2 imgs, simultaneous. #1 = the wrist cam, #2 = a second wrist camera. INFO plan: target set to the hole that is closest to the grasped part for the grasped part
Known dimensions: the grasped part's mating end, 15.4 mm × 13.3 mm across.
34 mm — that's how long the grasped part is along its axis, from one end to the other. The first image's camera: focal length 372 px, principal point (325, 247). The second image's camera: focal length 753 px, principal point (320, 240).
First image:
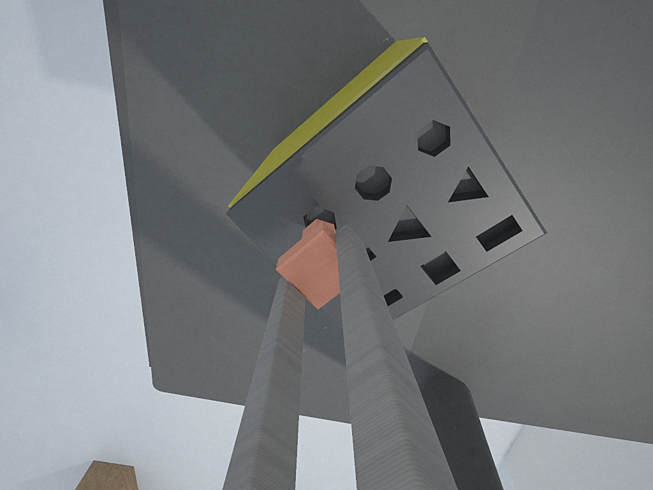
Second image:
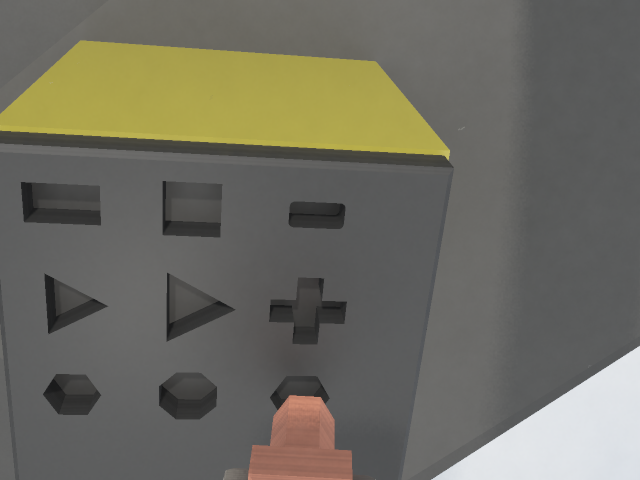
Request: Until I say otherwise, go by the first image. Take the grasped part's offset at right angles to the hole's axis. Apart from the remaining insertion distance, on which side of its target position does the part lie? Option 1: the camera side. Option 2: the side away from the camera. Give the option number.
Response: 2
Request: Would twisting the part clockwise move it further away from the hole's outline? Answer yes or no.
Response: No
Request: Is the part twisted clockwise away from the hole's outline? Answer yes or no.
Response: No
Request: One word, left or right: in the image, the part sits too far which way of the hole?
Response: right
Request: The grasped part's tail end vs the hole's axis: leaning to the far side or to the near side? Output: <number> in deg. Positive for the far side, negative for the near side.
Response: -5
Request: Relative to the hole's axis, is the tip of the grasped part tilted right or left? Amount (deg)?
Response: left, 4°
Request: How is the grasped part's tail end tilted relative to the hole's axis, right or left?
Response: right
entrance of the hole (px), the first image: (320, 222)
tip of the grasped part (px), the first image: (320, 235)
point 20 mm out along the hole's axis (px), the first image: (316, 243)
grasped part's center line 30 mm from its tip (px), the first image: (320, 267)
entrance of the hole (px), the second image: (299, 397)
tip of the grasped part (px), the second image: (303, 418)
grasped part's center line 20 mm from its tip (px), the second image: (300, 472)
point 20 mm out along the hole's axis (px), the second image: (306, 447)
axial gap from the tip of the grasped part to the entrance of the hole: 10 mm
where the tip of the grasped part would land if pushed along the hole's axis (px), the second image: (300, 393)
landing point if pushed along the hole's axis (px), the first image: (322, 225)
